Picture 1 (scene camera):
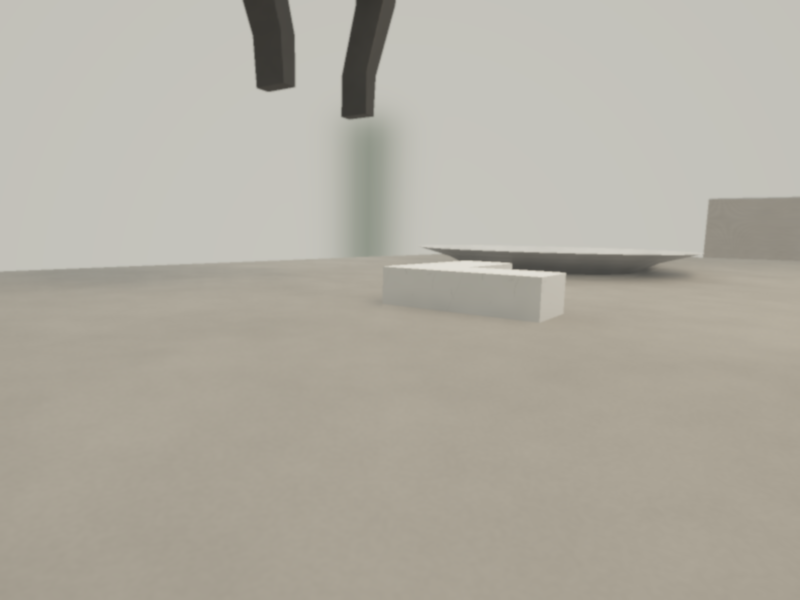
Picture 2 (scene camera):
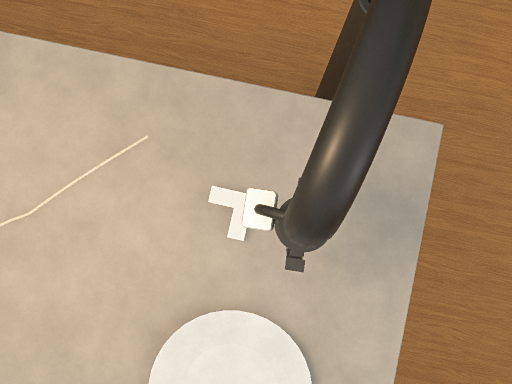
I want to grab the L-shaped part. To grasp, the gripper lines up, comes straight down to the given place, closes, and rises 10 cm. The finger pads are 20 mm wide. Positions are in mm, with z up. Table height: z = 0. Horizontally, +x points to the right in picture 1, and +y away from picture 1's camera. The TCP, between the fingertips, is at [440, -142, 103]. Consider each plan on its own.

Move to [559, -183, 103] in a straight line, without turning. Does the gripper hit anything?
No

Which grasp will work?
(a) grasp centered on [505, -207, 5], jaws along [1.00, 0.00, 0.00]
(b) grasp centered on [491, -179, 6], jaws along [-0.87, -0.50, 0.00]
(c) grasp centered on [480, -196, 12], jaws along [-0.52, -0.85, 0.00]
(a)

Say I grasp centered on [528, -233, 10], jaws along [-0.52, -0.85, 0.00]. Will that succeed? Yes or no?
Yes

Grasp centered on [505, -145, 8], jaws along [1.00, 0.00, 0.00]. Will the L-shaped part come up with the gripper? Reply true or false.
false

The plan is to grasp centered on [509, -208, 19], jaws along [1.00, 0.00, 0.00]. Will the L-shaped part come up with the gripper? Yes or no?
No

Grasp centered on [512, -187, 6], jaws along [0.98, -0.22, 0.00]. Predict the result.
It's held firmly, and lifts cleanly.

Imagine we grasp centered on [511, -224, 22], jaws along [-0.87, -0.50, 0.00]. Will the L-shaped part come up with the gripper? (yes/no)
no

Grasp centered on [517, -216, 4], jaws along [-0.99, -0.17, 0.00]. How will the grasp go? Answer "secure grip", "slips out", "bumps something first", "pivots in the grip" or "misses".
bumps something first
